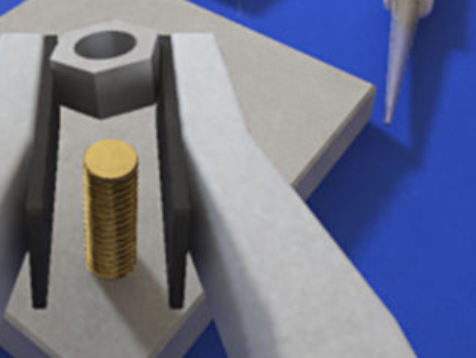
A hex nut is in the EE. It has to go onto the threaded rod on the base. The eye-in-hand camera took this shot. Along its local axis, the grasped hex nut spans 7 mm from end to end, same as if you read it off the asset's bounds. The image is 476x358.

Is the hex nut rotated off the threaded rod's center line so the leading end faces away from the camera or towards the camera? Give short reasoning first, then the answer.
If it were straight, the hex nut would be seen about 49° from end-on
It's seen about 61° from end-on
Its top leans 61 - 49 = 12° away from the camera, so its leading end points towards the camera
=> towards
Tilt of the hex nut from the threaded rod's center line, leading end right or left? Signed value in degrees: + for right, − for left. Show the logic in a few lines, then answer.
Leading end at (110, 91)
10 mm back along its center line: (102, 21)
If it were straight, that would be at (110, 30)
The difference has a component of 8.2 px left
At about 7.93 px/mm, that's 8.2 / 7.93 = 1.0 mm
Its top leans asin(1.0 / 10) = 6° that way, so its leading end points right
=> +6
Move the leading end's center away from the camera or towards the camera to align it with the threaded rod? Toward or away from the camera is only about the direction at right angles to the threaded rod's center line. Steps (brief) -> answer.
Leading end at (110, 91), threaded rod at (110, 158)
Gap along the axis ≈ 13.2 mm
Pushed straight on, it lands at (111, 164)
Its miss has a component of 6.4 px towards the camera
Scale that way ≈ 5.39 px/mm
Offset = 6.4 / 5.39 = 1.2 mm
=> away
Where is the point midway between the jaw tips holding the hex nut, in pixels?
(108, 78)
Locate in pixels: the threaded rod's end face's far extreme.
(110, 138)
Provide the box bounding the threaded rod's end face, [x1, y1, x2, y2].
[83, 138, 138, 179]
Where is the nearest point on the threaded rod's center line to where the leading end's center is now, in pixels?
(110, 85)
